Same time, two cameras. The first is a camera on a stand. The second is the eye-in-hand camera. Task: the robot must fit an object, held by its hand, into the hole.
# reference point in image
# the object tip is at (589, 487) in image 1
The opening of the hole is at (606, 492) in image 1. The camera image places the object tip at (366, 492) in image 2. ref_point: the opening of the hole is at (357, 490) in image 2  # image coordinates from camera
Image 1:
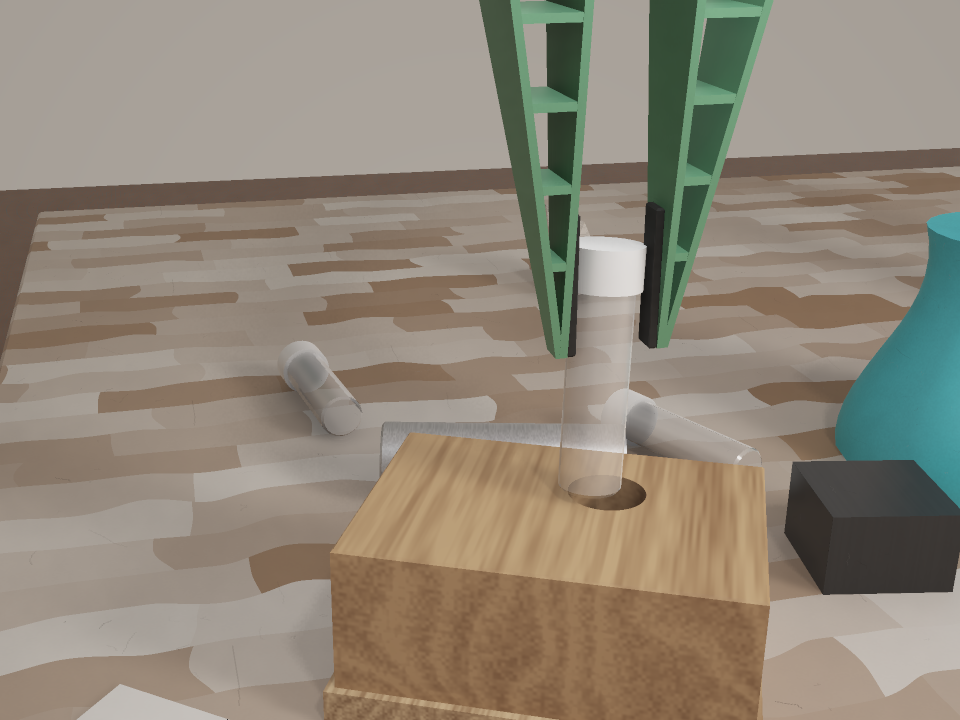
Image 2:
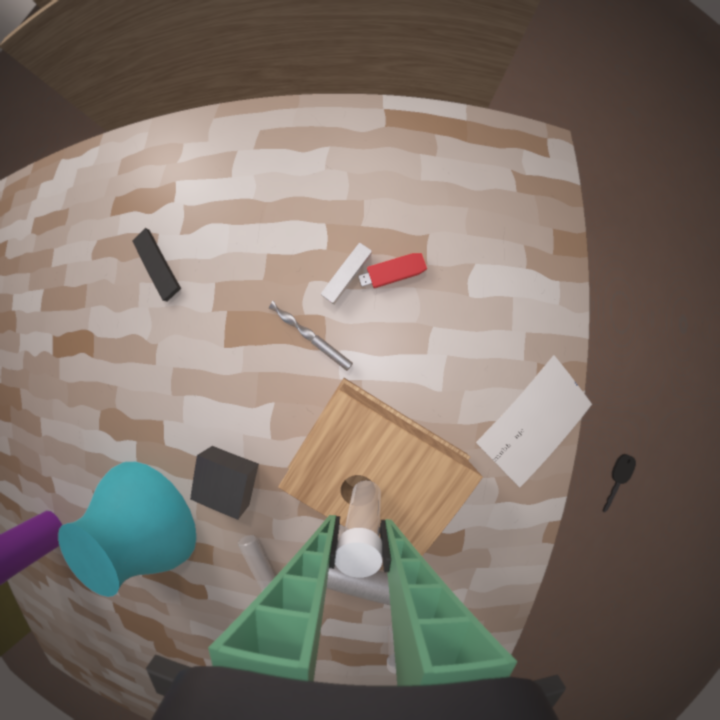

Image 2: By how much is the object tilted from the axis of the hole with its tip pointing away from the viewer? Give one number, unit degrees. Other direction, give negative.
-3.6

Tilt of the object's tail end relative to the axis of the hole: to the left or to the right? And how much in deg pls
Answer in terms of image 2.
2.7 degrees left
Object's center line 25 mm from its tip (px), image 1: (595, 391)
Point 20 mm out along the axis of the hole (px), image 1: (611, 418)
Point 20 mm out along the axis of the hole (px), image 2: (356, 506)
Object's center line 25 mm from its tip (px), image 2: (363, 515)
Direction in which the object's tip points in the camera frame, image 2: [0.08, -0.09, 0.99]
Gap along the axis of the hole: 2 mm
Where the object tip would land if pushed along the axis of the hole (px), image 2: (366, 490)
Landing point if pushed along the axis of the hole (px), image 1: (588, 495)

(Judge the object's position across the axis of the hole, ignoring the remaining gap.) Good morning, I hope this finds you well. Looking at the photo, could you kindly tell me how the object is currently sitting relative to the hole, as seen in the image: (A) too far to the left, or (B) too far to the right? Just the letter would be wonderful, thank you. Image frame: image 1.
A

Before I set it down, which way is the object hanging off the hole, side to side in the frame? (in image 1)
Left

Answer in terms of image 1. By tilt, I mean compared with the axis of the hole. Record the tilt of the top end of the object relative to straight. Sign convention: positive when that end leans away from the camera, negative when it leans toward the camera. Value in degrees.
4.4°

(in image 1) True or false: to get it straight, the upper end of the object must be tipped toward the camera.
True

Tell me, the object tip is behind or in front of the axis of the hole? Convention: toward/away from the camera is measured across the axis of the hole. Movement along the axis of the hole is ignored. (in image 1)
In front

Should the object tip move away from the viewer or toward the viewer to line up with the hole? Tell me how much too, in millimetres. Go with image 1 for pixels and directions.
2 mm away
